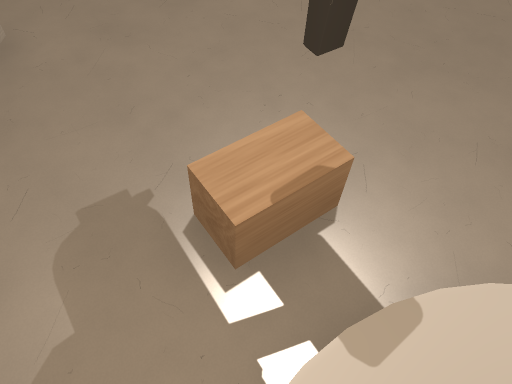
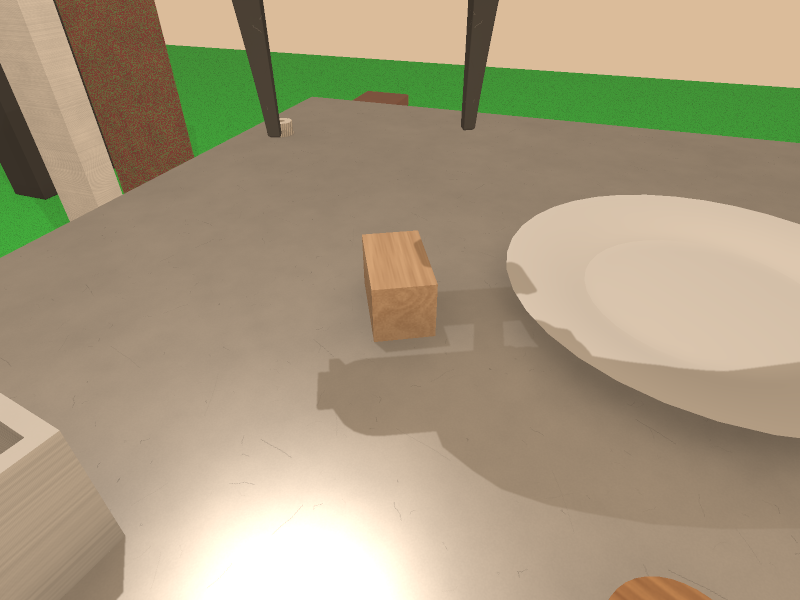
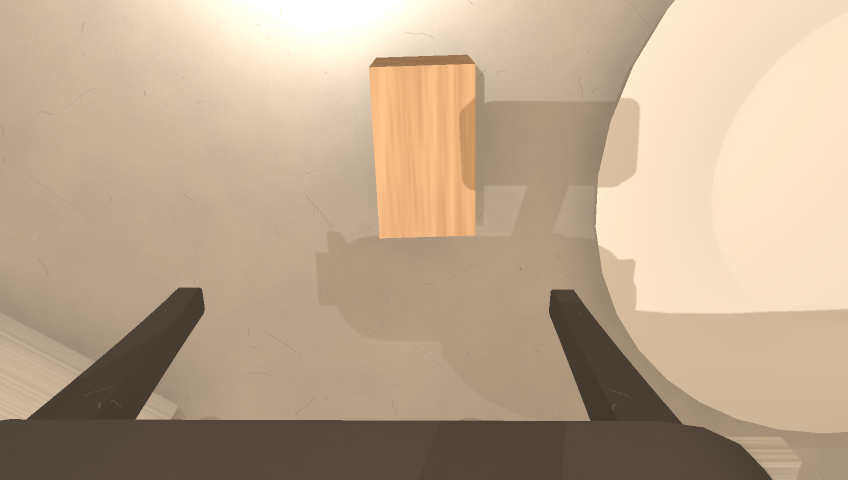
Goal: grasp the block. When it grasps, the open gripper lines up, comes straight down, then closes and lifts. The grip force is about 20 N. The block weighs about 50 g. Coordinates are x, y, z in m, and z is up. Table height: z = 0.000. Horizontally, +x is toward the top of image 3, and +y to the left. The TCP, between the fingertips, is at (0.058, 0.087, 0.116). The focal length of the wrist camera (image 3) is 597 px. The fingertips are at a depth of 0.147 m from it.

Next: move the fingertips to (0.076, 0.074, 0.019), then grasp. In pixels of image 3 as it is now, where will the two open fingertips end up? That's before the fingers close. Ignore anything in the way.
(316, 139) and (537, 140)

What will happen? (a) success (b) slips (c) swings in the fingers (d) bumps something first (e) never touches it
a

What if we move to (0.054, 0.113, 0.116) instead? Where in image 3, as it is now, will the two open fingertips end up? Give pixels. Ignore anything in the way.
(97, 311) and (442, 312)

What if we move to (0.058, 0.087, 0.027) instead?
(281, 190) and (502, 192)

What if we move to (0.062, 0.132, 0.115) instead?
(15, 283) and (365, 285)

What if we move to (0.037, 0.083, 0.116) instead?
(231, 370) and (560, 371)
